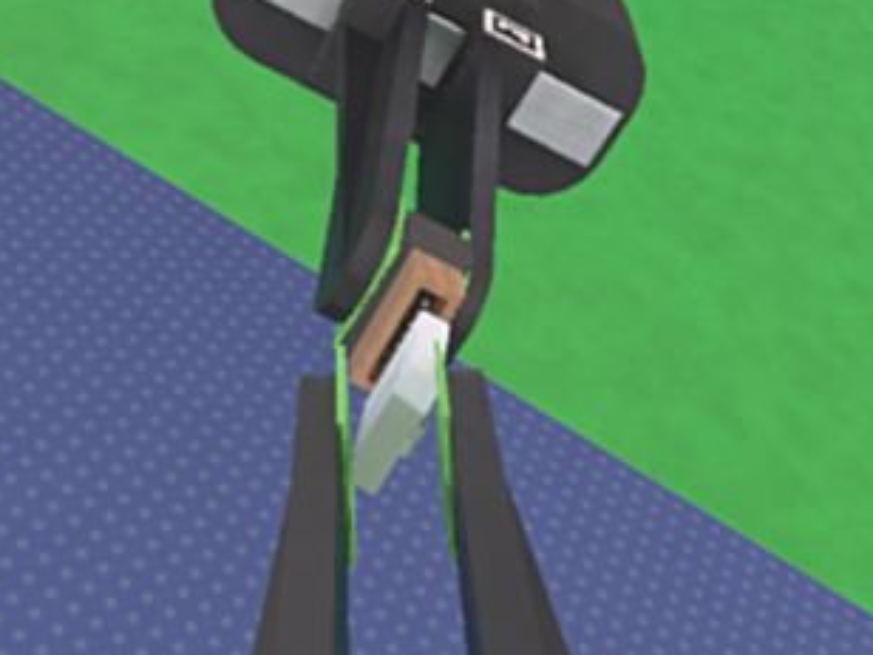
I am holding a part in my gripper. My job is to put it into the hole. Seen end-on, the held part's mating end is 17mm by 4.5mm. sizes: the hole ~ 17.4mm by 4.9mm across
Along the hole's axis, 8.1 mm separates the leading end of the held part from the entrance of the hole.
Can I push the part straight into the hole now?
No. Tilt the part's rear end 7° right, pivoting on its leading end. Then slide it straight in.

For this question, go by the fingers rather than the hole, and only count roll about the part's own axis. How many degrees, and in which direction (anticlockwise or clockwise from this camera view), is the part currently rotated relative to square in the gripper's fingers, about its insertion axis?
32°, clockwise

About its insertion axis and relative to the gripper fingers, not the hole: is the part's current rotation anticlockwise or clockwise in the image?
clockwise
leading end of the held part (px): (407, 364)
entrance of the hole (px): (406, 340)
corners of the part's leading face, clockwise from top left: (422, 309), (449, 324), (393, 417), (366, 402)
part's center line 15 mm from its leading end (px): (396, 411)
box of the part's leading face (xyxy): [366, 309, 449, 417]
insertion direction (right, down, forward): [0.03, -0.30, 0.95]
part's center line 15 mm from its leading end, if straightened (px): (410, 414)
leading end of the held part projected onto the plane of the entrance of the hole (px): (406, 340)
